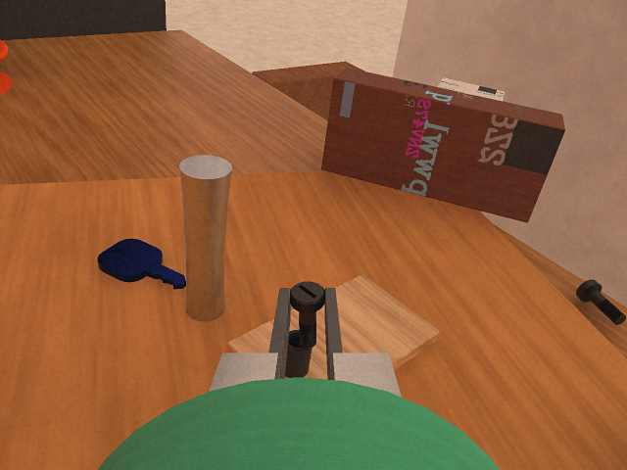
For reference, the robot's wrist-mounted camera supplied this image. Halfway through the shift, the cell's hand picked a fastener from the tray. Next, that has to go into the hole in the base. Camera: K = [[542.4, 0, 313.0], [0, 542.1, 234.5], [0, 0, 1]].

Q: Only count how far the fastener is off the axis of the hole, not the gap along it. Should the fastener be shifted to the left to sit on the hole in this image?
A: Yes
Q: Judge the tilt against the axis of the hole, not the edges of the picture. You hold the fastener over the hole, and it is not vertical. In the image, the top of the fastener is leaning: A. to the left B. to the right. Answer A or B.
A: A
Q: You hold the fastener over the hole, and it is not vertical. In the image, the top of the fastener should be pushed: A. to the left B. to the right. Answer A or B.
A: B
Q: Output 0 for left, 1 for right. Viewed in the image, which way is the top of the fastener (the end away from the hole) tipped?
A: 0
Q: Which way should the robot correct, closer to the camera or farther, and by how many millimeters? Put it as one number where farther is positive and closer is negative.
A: +3 mm
